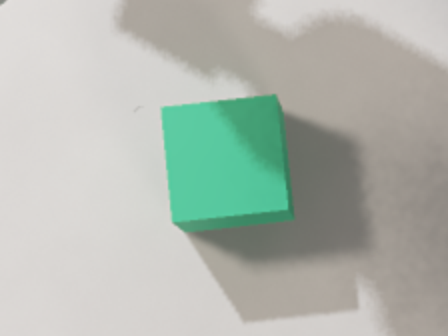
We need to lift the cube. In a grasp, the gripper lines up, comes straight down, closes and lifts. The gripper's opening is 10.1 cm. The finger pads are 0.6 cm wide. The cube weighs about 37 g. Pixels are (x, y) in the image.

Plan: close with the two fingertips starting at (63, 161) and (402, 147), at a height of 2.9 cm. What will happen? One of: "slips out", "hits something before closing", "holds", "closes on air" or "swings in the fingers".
holds
